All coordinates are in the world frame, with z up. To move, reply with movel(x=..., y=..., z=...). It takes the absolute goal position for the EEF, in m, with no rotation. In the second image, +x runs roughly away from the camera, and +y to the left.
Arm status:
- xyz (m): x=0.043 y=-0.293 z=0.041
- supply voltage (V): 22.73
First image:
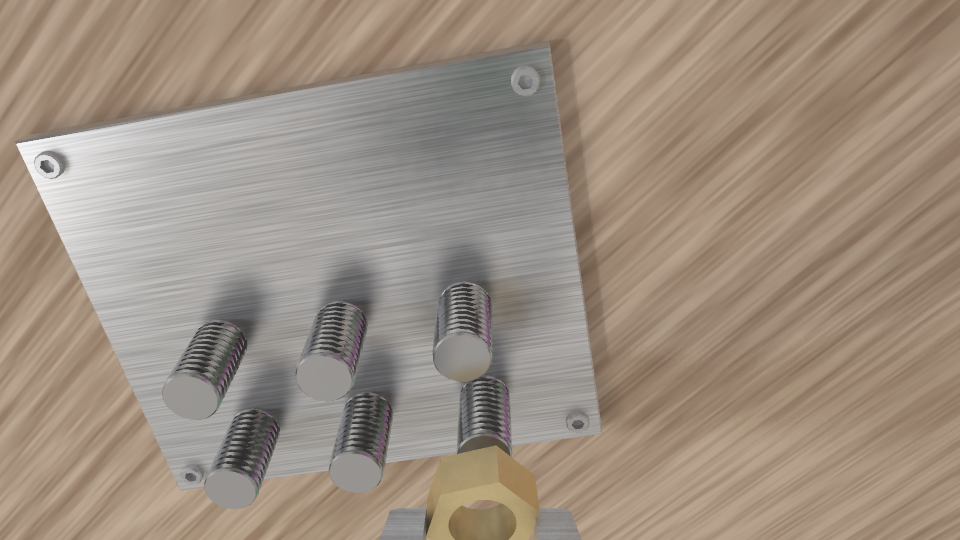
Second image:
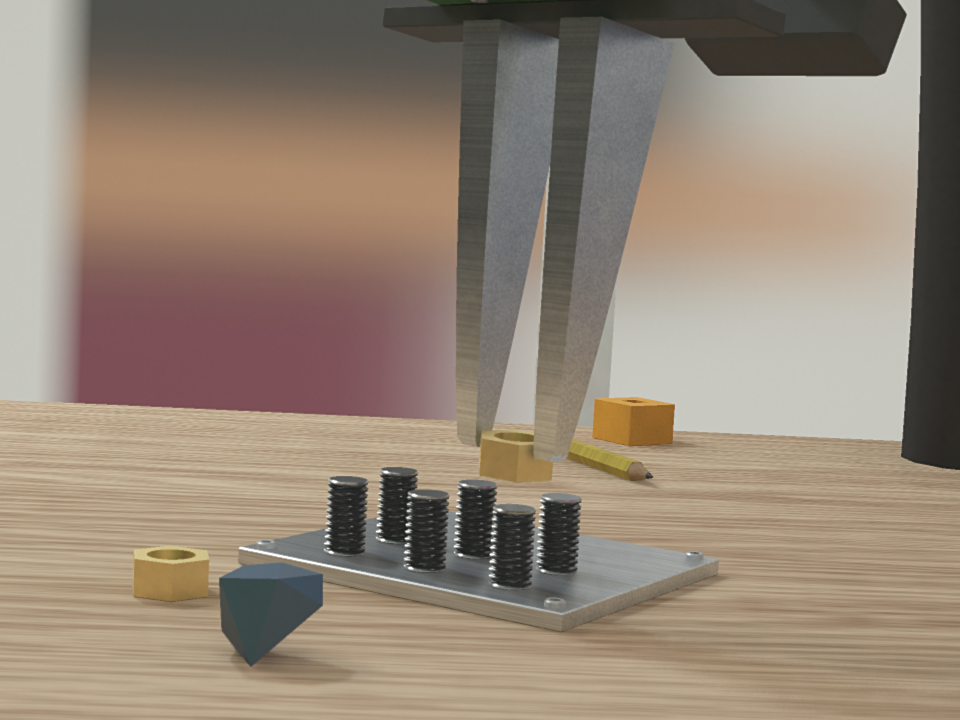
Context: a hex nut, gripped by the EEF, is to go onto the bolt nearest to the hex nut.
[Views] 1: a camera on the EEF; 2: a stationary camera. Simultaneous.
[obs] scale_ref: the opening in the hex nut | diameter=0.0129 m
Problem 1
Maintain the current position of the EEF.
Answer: movel(x=0.043, y=-0.293, z=0.041)
